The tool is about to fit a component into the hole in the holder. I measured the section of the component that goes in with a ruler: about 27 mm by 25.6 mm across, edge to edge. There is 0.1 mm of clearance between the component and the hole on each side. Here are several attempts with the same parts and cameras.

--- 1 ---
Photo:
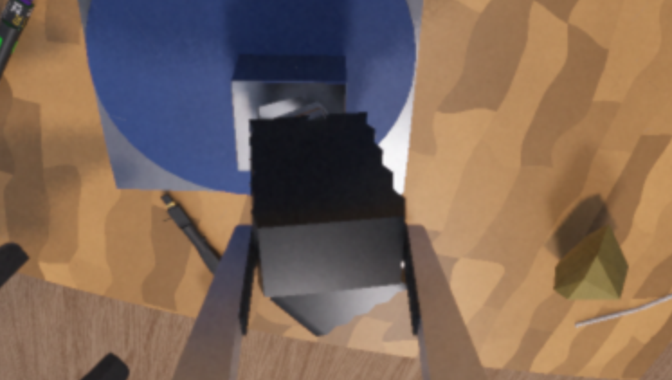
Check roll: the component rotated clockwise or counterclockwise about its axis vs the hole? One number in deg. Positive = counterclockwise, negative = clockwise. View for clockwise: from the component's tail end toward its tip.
1
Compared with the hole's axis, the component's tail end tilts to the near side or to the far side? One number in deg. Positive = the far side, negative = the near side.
-7
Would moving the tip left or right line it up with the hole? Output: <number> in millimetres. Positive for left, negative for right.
6
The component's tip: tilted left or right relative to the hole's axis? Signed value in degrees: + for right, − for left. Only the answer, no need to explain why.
-7

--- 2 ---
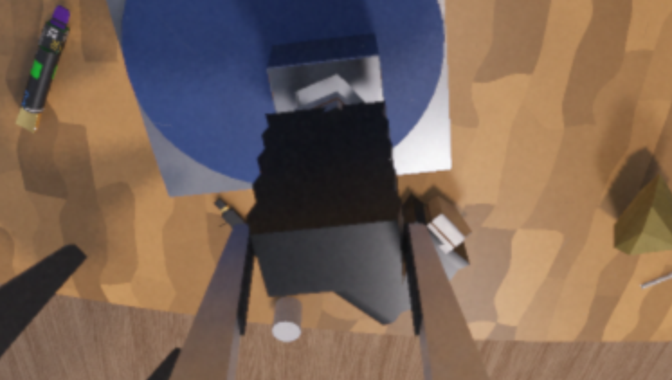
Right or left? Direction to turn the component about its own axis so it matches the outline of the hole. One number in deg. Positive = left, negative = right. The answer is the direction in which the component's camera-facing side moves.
0
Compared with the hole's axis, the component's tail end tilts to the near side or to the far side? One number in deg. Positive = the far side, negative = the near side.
0
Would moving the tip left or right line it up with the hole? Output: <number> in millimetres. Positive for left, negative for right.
0
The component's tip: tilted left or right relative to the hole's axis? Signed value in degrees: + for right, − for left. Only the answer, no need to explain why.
0

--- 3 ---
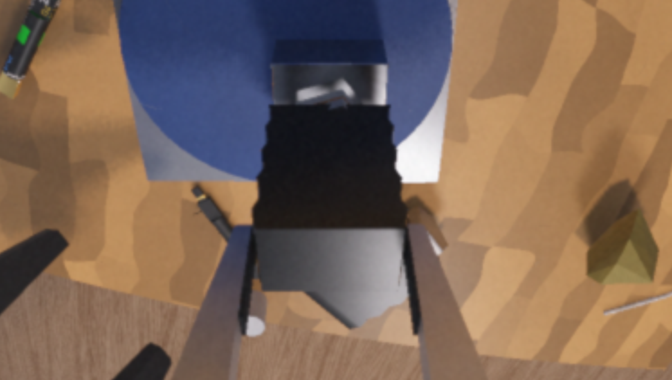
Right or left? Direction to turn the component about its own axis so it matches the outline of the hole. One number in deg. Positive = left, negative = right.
0
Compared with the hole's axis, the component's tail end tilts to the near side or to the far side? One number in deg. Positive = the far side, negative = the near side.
0
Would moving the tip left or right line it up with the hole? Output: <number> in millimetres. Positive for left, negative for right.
0
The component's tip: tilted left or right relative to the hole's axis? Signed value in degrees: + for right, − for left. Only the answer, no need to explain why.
0

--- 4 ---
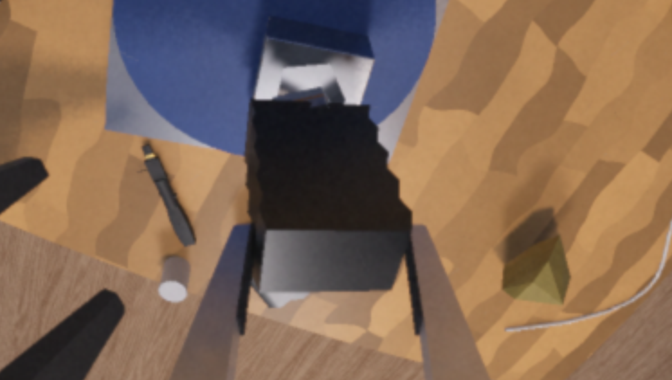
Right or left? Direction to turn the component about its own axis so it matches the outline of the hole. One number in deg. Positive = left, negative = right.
-5
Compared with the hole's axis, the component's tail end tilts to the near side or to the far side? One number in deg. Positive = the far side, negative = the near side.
1
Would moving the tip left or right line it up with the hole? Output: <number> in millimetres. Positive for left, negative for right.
-3
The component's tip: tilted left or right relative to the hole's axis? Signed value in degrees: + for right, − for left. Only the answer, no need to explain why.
-6

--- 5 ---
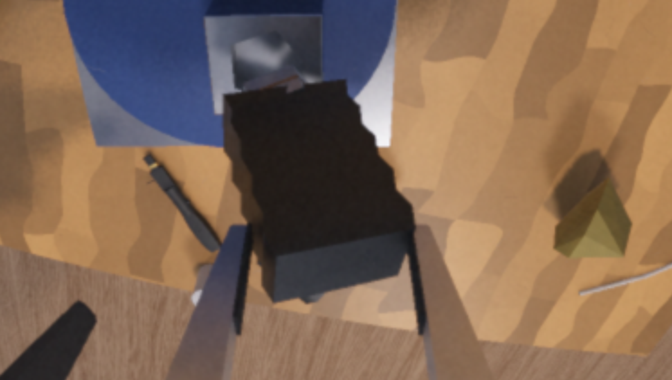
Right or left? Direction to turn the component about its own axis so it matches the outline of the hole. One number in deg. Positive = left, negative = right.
5
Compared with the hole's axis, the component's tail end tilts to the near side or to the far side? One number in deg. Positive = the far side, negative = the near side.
9
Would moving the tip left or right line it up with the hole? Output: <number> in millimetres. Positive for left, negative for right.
6
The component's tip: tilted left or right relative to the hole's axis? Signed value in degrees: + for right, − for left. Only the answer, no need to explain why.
-20

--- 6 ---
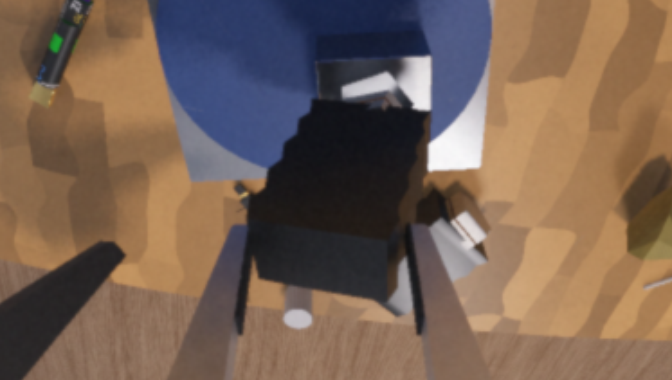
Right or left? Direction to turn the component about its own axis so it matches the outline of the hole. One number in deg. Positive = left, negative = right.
0
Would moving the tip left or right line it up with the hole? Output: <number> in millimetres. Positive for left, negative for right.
0
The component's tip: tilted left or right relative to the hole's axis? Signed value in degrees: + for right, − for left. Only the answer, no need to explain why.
16

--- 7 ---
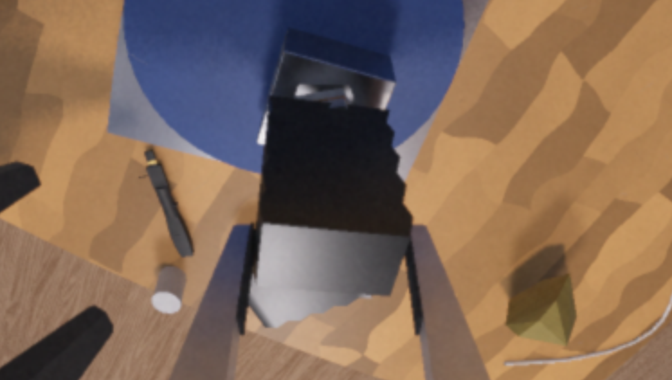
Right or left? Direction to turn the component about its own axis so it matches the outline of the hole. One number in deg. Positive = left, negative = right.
-9
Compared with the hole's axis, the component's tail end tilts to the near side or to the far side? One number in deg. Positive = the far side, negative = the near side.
1
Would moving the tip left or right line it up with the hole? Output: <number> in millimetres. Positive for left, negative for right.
0
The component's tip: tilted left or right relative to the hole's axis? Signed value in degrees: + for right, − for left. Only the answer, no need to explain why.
-2

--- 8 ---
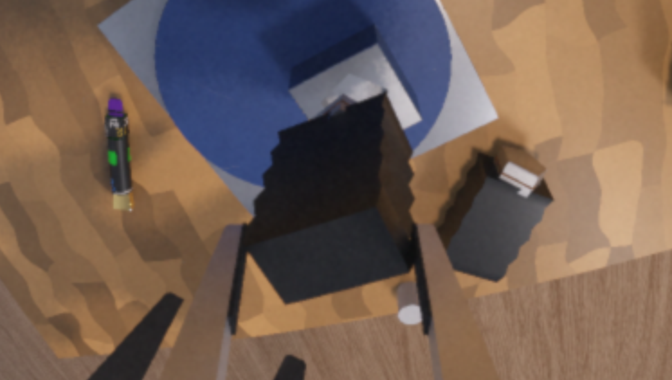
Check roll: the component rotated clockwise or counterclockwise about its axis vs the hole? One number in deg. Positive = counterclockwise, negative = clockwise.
-5
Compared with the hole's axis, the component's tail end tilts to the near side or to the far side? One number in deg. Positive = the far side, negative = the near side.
-2
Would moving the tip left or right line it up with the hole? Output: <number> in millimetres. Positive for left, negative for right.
-4
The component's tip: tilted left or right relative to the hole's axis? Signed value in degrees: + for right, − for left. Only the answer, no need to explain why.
5
